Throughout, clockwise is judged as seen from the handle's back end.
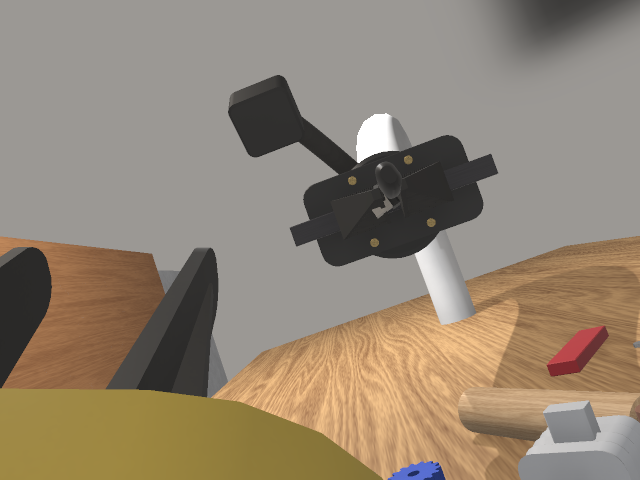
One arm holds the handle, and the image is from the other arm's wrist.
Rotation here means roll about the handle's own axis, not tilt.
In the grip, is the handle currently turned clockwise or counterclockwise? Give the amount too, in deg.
17° clockwise
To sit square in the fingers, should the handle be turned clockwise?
no
